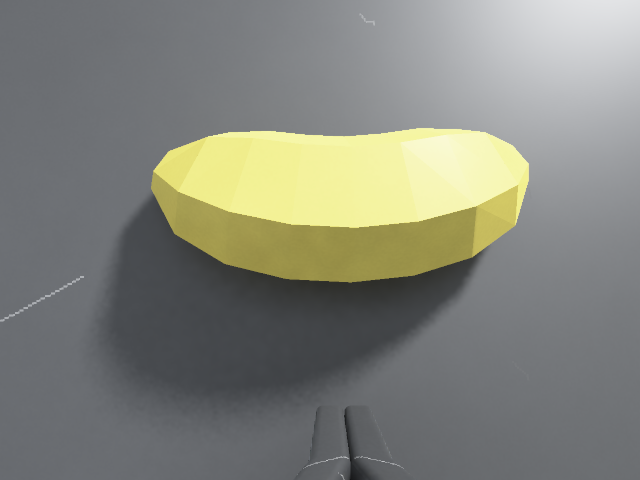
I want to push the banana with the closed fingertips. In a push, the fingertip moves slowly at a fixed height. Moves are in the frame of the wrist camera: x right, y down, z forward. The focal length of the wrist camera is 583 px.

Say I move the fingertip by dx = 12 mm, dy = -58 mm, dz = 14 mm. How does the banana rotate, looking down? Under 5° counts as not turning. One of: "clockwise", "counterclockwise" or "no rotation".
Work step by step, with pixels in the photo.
The push goes from [342, 454] to [389, 192].
In the photo, it goes mostly up.
The center of mass is at [346, 197].
The push's line passes right of the center of mass.
Pushing up, right of the center of mass, turns it counterclockwise.
Answer: counterclockwise

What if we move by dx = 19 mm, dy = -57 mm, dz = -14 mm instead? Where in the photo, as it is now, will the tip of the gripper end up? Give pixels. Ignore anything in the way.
[443, 183]

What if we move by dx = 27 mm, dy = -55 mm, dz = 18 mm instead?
[450, 204]

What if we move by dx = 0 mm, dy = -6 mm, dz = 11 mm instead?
[340, 411]
